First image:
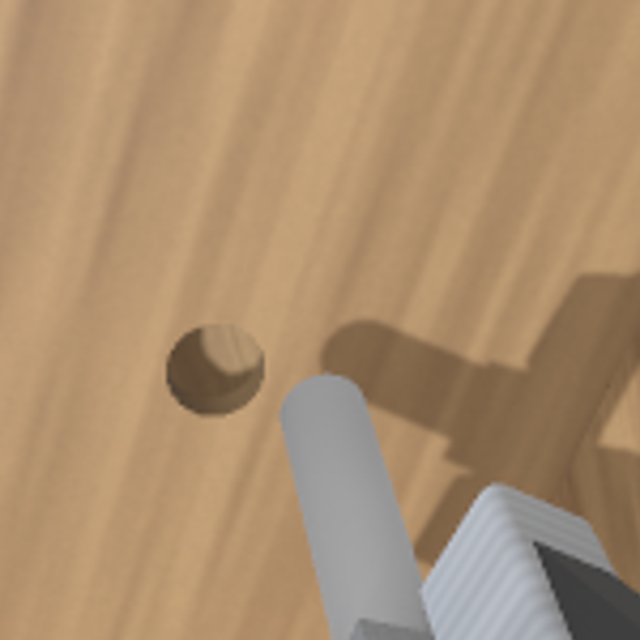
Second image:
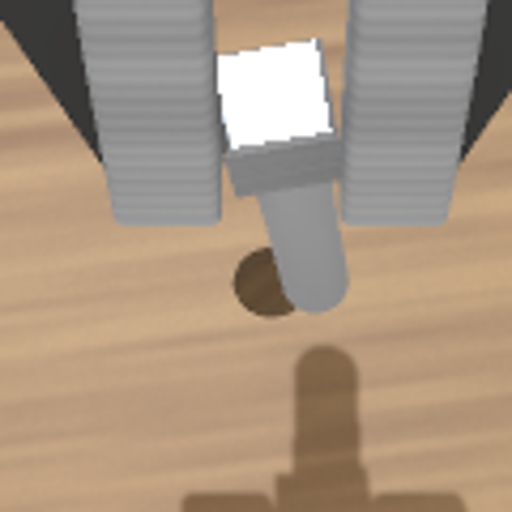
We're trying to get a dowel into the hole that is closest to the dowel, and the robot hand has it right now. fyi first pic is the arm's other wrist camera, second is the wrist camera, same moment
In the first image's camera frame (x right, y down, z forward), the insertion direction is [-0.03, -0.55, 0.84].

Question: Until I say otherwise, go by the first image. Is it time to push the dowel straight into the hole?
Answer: Not yet. Tilt the dowel's tail end 6° closer to the camera, pivoting on its leading end. Shift the dowel 7.0 mm left. Then push it straight in.
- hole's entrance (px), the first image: (215, 370)
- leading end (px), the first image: (322, 412)
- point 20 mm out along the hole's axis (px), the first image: (241, 481)
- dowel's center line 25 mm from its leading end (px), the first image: (380, 620)
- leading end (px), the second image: (315, 282)
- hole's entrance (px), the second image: (271, 282)
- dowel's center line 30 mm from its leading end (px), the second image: (284, 148)
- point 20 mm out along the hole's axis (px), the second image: (270, 195)
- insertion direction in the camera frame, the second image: [0.00, 0.40, 0.92]
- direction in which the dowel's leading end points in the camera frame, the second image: [0.10, 0.35, 0.93]
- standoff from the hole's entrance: 12.3 mm
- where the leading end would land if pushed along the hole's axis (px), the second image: (313, 330)
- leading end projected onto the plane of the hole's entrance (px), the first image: (300, 349)
